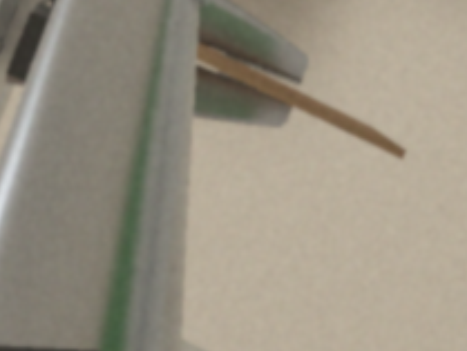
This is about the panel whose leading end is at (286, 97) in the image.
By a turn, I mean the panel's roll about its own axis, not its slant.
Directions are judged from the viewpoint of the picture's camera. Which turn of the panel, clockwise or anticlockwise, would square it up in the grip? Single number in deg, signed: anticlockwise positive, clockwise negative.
+5

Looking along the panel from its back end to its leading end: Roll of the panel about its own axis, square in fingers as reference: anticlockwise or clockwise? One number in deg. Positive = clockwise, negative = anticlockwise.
-5

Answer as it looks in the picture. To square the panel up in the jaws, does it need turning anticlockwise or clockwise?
Anticlockwise

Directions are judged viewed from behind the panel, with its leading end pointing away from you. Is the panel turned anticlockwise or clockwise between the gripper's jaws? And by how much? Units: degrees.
Anticlockwise, 5°
